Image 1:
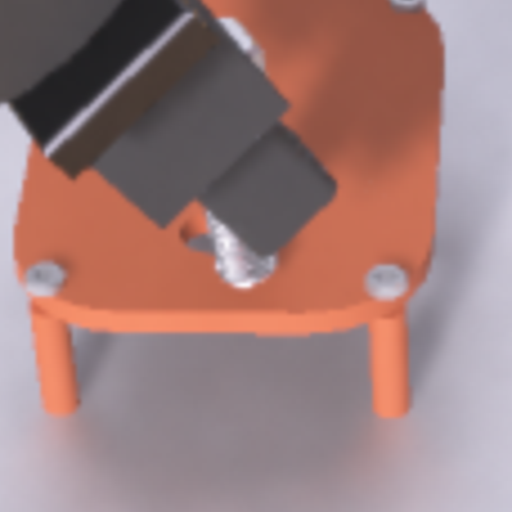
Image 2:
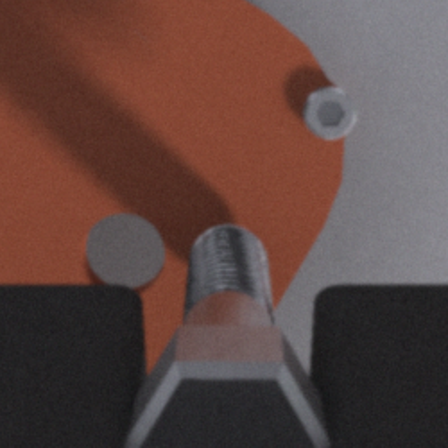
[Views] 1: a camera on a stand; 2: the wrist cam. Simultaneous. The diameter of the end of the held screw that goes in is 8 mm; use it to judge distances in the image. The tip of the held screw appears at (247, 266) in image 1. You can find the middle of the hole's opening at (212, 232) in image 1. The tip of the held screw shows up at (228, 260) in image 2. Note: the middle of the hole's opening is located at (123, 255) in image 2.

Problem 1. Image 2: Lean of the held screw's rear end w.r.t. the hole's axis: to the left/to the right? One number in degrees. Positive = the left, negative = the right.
0
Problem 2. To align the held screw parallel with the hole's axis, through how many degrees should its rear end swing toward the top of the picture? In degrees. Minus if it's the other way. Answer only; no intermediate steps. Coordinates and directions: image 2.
6
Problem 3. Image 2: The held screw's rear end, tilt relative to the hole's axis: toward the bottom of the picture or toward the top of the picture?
down
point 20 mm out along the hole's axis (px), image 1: (201, 108)
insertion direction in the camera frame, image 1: [0.04, 0.70, 0.71]
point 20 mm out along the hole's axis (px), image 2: (97, 316)
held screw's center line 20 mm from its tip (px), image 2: (228, 349)
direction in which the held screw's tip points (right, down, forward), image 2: [0.00, -0.09, 1.00]
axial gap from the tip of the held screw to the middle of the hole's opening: 2 mm
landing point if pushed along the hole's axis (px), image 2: (228, 256)
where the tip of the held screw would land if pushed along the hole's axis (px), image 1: (248, 278)
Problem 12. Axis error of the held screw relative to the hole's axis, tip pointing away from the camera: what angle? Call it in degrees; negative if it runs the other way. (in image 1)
3
